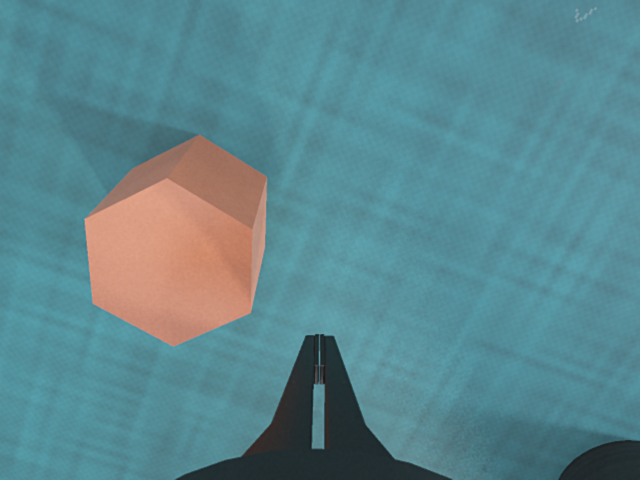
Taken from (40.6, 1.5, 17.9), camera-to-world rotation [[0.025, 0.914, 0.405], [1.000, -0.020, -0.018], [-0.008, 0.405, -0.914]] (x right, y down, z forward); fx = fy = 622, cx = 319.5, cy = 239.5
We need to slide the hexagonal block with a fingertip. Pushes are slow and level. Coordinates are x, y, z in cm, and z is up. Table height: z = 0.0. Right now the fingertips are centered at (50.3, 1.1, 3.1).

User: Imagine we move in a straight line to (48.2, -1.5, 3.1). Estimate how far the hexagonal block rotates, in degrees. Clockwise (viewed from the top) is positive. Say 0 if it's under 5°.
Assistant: 0

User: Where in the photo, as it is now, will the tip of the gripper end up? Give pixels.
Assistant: (220, 278)
